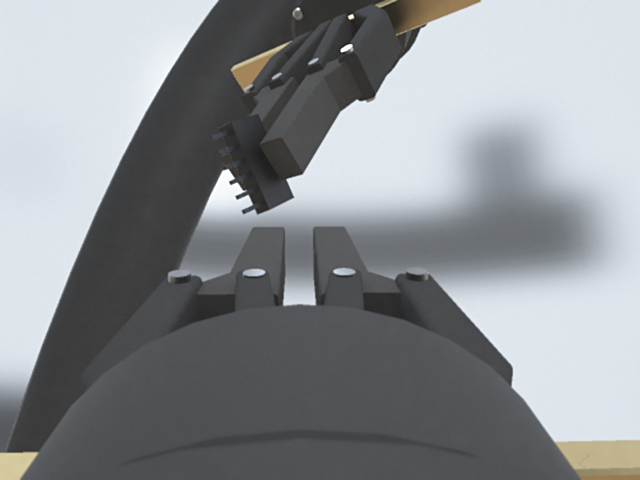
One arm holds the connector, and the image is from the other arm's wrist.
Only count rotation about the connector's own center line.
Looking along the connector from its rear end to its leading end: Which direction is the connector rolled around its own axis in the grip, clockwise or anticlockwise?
Clockwise
